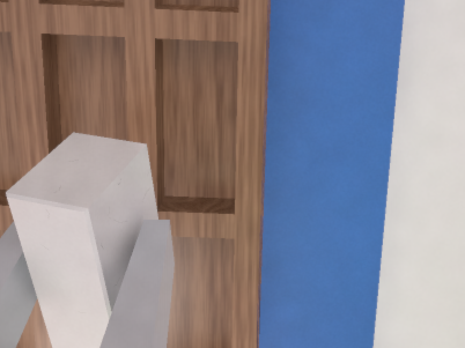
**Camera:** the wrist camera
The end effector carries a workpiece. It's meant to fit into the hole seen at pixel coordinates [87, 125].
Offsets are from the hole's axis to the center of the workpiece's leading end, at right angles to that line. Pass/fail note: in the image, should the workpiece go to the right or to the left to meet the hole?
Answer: To the left

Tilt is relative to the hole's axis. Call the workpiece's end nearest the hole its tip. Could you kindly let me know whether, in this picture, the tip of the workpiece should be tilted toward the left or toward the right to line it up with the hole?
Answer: The tip should be tilted toward the left.

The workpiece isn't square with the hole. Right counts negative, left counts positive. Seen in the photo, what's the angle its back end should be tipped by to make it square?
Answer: -16.9°

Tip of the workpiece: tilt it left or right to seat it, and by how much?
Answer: Left by 16.9°

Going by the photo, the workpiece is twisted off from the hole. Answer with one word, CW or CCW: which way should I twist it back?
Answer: CW

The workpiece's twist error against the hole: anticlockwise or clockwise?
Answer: The twist error is anticlockwise.

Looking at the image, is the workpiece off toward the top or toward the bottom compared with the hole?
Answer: It's off toward the bottom of the image.

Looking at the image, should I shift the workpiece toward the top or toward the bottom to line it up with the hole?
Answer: Shift it toward the top of the image.

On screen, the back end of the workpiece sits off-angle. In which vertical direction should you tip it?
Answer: Up

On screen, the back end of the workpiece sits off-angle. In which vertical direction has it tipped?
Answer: Down
